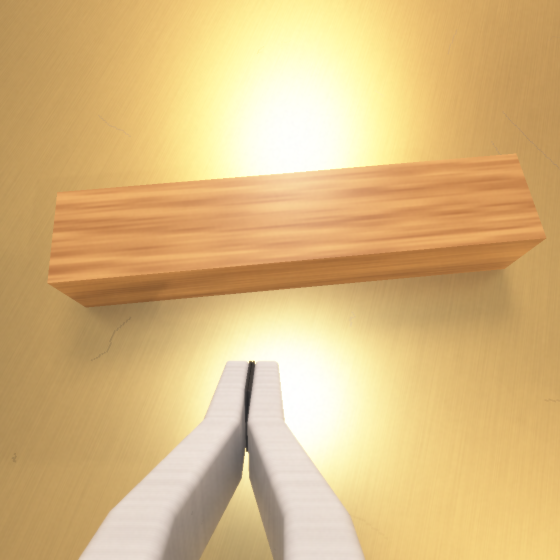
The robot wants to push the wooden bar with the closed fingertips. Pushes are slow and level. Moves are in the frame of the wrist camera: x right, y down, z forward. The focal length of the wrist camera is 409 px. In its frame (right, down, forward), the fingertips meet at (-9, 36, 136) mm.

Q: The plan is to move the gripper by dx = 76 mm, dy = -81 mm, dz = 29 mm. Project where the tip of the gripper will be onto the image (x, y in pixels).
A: (446, 170)

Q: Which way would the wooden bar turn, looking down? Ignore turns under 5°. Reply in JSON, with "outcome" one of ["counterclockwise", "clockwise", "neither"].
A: {"outcome": "counterclockwise"}

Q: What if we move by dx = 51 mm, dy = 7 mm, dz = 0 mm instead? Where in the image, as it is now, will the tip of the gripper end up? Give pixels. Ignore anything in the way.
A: (406, 408)

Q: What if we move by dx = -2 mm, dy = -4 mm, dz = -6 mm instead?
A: (246, 379)

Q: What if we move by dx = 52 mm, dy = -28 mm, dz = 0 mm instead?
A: (407, 303)
